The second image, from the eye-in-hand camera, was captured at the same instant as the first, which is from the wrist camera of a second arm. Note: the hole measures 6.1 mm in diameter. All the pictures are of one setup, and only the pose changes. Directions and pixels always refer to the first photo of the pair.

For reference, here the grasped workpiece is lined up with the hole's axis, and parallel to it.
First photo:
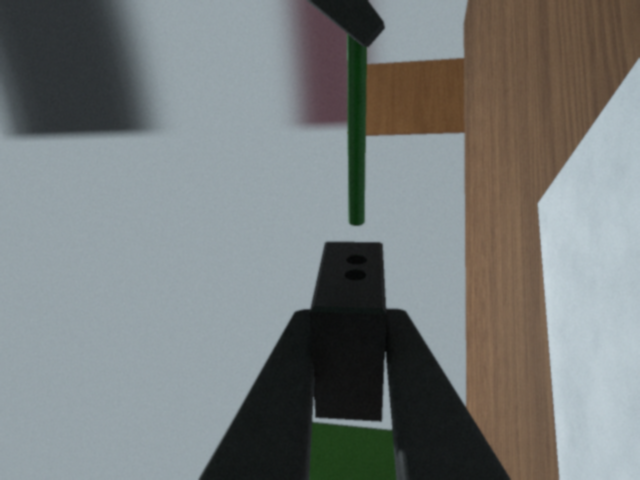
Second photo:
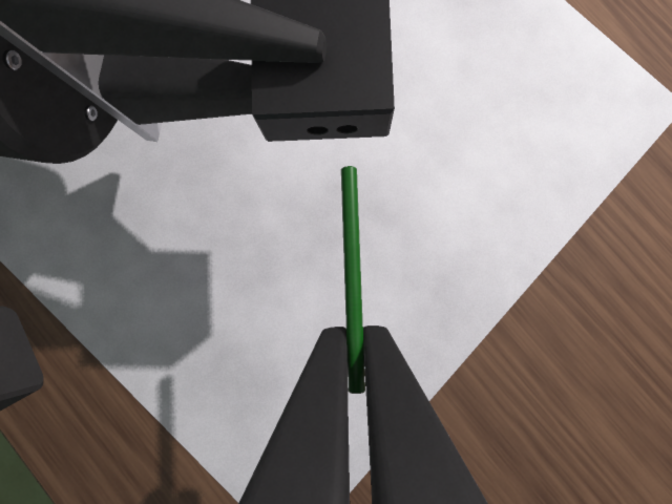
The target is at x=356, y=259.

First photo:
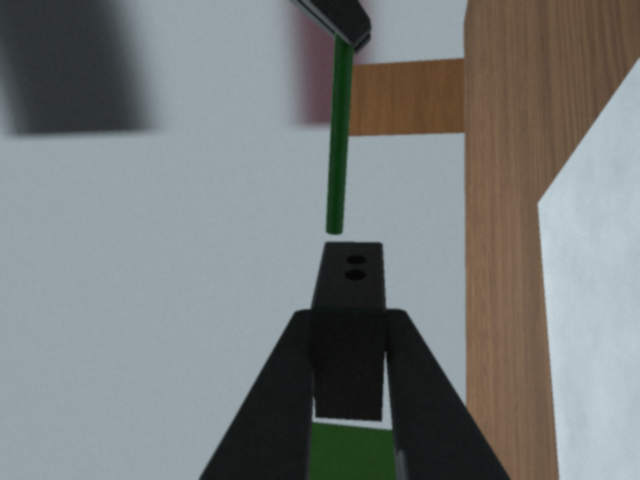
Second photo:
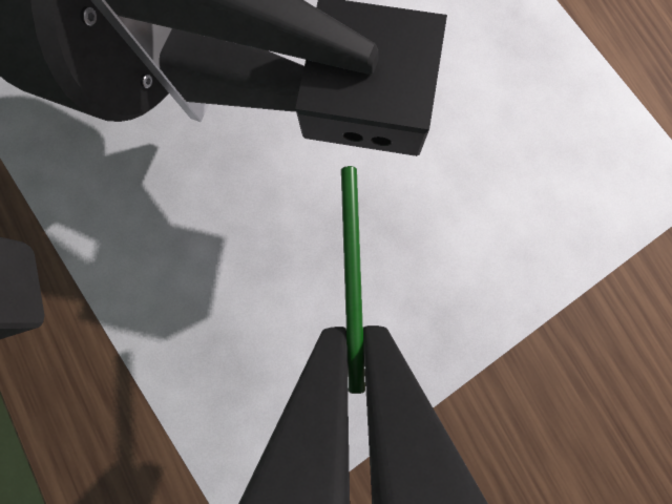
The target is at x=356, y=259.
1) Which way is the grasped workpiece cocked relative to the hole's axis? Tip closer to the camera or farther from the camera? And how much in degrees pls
12 degrees closer
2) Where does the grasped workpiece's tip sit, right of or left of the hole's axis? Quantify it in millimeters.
6 mm left
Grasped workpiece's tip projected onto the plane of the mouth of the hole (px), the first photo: x=334, y=272

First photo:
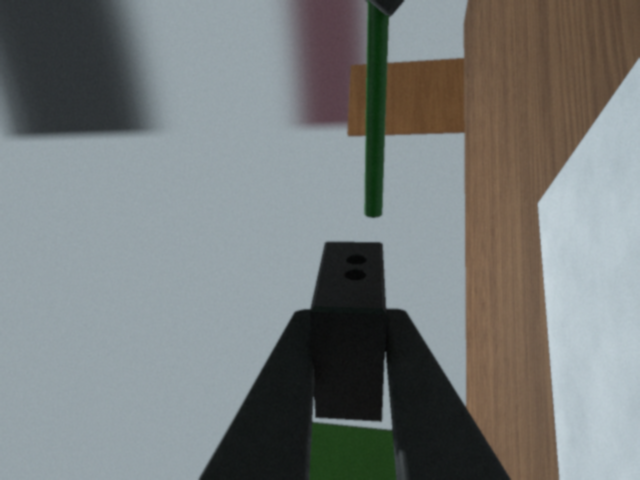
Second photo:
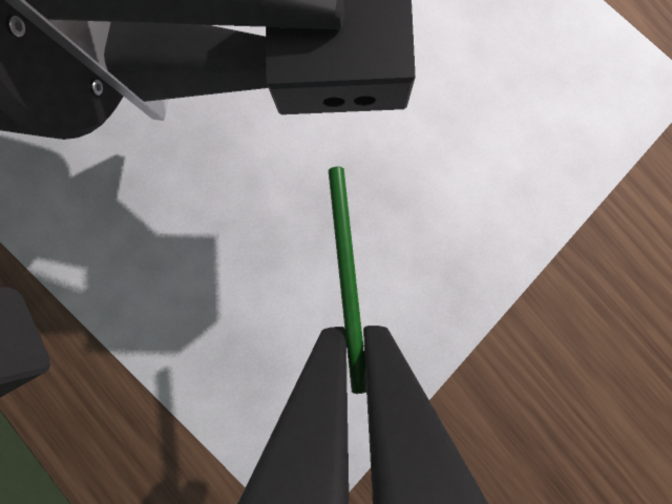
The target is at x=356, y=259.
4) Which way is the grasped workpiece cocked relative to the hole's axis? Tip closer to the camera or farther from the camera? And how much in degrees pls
4 degrees closer
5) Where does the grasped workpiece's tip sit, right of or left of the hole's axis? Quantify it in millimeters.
5 mm right
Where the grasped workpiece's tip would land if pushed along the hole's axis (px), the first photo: x=371, y=274

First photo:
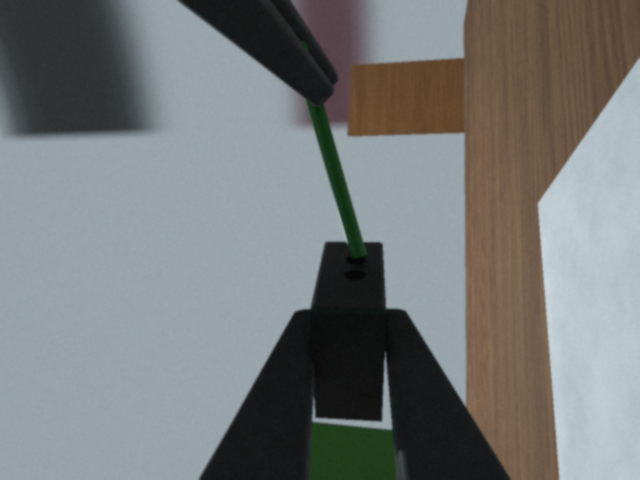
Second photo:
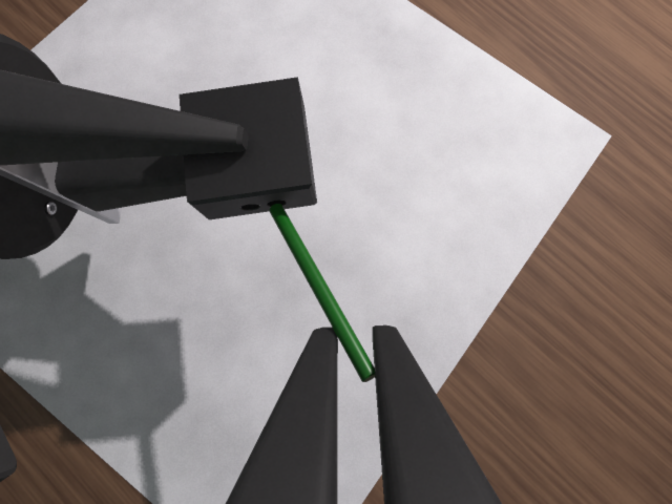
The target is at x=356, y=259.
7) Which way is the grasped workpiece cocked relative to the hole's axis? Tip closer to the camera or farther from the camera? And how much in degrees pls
22 degrees closer
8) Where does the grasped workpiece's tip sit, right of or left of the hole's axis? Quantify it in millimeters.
1 mm right
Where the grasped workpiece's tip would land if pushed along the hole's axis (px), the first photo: x=359, y=260
